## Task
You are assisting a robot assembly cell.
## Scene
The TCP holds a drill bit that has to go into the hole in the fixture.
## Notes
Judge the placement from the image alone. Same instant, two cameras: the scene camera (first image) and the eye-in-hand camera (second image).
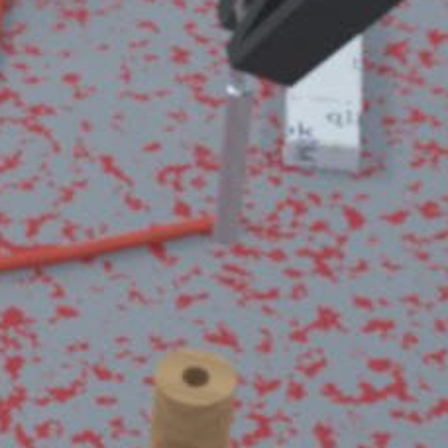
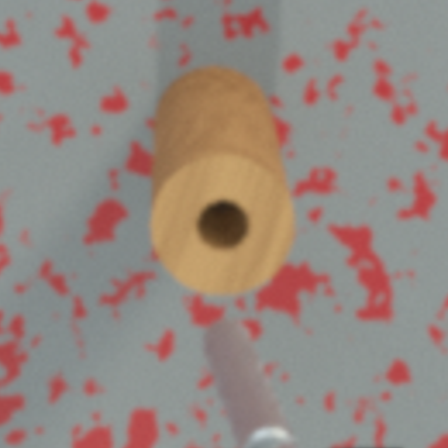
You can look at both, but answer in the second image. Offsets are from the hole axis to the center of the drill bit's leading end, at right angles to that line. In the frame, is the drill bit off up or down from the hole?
down

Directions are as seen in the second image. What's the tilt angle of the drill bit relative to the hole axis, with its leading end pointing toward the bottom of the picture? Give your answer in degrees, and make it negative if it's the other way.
-0.3

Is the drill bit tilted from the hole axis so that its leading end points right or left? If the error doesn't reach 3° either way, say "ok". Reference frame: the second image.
left
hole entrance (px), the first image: [196, 376]
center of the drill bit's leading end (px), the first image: [225, 240]
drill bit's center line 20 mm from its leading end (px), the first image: [237, 124]
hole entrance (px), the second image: [222, 225]
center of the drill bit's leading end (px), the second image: [225, 341]
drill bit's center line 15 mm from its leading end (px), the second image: [249, 403]
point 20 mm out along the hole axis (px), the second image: [228, 285]
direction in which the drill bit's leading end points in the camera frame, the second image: [-0.08, -0.21, 0.97]
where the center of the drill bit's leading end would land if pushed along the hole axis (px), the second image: [217, 249]
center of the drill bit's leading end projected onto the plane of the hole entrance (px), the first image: [209, 378]

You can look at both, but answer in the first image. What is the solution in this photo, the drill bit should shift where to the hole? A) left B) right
A

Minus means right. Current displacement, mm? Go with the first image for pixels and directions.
-2 mm
